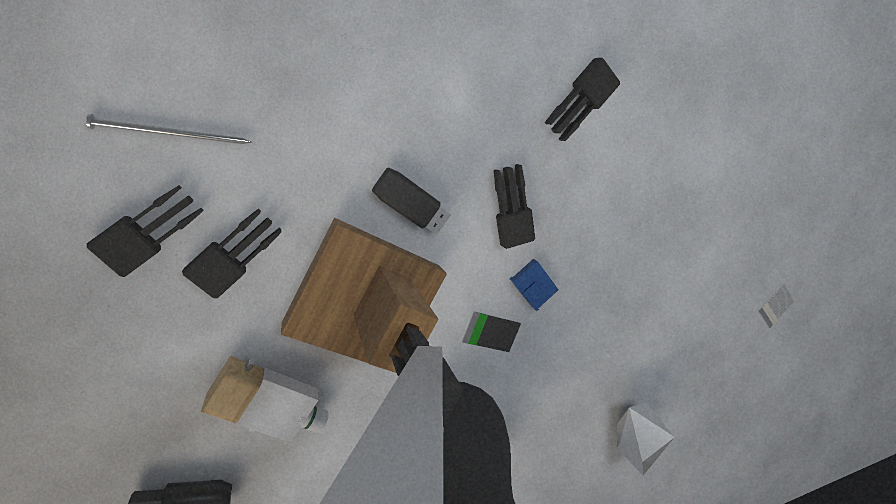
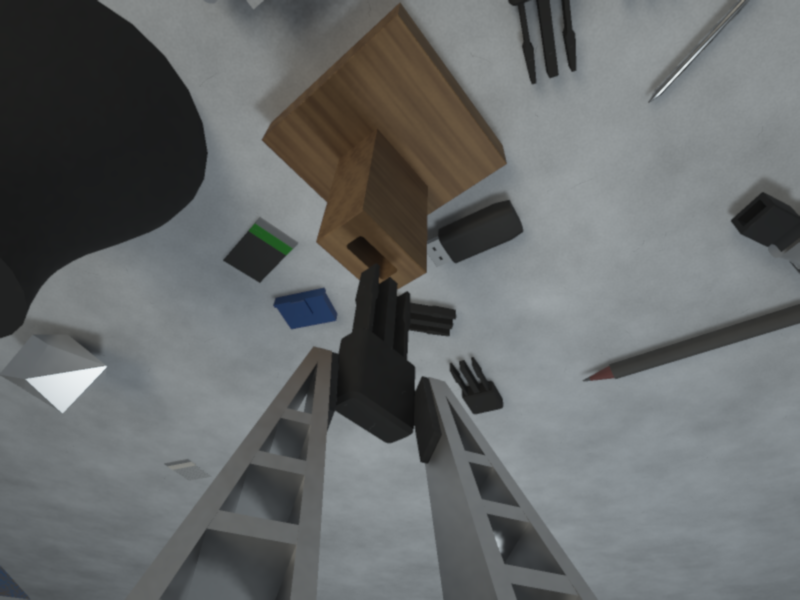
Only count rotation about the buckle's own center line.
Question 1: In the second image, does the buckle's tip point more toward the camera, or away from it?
Away

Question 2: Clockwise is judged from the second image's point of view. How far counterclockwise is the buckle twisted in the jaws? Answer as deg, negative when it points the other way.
-29

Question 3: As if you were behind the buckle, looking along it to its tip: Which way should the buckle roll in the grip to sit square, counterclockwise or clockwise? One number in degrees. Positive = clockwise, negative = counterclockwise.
-29

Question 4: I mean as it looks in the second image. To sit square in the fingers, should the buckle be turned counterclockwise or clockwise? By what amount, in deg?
Counterclockwise, 29°

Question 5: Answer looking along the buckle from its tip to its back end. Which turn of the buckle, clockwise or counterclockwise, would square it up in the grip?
Clockwise

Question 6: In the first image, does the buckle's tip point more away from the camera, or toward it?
Away
